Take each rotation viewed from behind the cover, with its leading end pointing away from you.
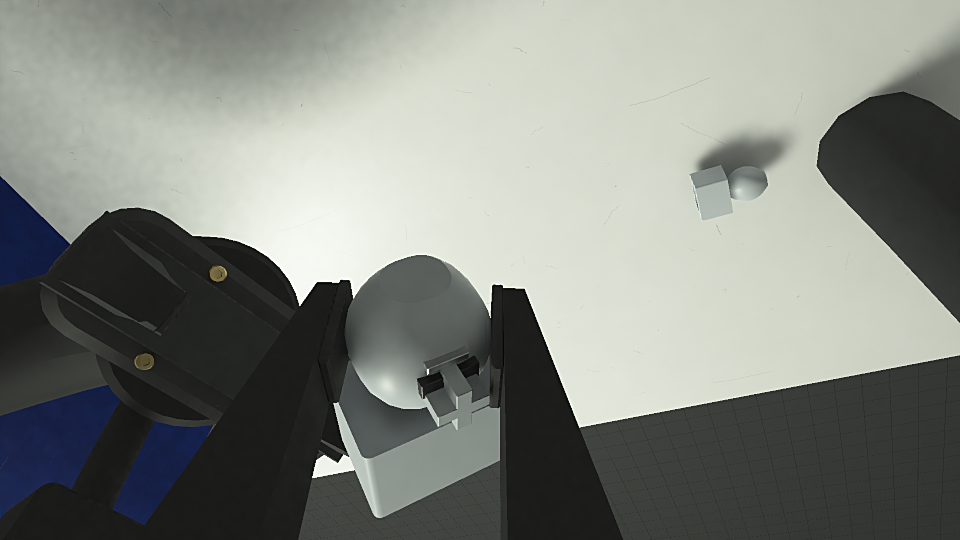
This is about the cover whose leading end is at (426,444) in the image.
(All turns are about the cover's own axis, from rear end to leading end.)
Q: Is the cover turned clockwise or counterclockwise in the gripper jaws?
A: counterclockwise
